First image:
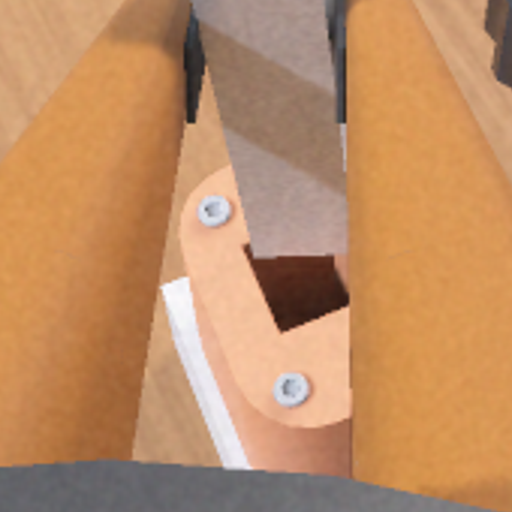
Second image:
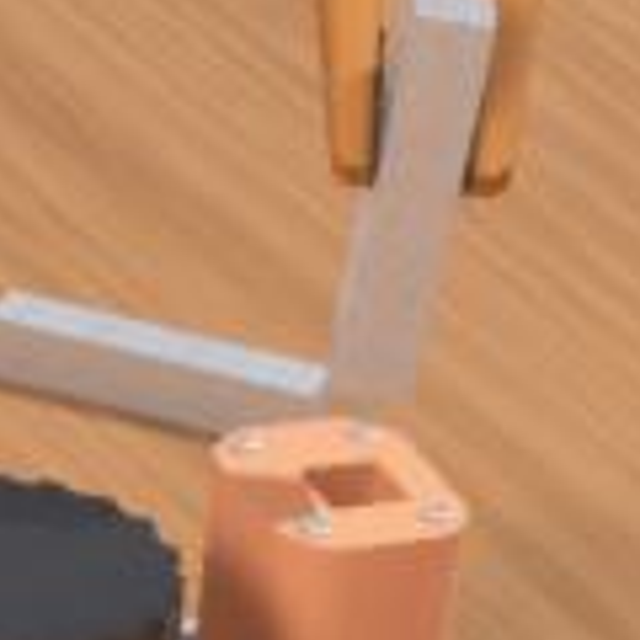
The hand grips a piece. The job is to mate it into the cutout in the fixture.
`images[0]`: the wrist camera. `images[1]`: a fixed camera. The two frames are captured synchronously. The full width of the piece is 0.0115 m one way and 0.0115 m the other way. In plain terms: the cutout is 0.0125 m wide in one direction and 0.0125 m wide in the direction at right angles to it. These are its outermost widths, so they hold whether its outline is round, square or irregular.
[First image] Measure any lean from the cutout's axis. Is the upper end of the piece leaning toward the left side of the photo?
Yes

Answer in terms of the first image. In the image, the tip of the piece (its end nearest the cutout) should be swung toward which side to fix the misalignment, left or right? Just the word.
left

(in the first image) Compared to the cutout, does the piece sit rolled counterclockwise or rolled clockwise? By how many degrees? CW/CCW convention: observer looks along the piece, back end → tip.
23.3° clockwise

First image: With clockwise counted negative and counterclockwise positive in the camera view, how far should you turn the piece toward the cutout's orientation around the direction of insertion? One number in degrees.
+23.3°

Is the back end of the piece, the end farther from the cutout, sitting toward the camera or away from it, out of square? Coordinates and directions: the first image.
Away from it

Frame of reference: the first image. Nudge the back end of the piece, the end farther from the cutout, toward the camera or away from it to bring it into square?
Toward the camera
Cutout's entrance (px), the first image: (307,269)
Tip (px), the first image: (305,211)
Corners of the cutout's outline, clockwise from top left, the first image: (241,245), (334,208), (375,294), (280,333)
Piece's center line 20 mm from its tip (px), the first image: (289,120)
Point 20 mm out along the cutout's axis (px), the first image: (305,200)
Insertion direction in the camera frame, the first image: [0.00, 0.52, 0.86]
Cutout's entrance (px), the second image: (354,483)
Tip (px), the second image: (368,379)
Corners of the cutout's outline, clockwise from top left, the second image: (297,467), (375,458), (411,499), (333,509)
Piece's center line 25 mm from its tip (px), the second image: (402,226)
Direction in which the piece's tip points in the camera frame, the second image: [-0.17, 0.84, 0.52]
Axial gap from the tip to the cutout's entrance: 17.0 mm
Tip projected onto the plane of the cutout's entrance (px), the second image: (354,483)
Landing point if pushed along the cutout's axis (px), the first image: (307,269)
